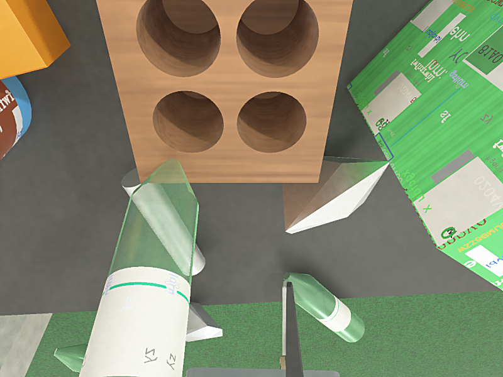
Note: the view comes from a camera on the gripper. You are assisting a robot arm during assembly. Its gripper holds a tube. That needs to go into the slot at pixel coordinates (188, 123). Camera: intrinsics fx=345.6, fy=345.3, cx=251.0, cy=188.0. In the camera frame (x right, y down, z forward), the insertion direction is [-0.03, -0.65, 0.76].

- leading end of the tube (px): (172, 163)
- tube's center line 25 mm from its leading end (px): (162, 219)
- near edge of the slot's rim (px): (195, 92)
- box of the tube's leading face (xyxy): [165, 158, 180, 169]
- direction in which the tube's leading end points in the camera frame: [-0.03, -0.73, 0.68]
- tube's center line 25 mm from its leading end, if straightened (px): (160, 213)
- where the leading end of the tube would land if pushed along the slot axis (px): (173, 159)
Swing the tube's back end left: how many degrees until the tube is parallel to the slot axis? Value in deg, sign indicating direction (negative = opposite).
2
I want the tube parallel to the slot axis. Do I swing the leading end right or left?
right
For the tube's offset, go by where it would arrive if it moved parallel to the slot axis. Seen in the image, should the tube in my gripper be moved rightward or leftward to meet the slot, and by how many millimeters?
Rightward, 2.2 mm
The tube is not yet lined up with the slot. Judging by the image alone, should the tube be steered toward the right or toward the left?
Toward the right
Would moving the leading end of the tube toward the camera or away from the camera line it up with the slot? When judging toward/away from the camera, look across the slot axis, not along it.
toward
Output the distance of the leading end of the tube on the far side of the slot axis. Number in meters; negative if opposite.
0.0160
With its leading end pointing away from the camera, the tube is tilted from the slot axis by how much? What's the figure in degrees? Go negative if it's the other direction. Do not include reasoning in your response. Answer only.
-6
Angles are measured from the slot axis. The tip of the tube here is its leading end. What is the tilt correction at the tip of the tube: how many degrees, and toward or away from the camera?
6° away from the camera
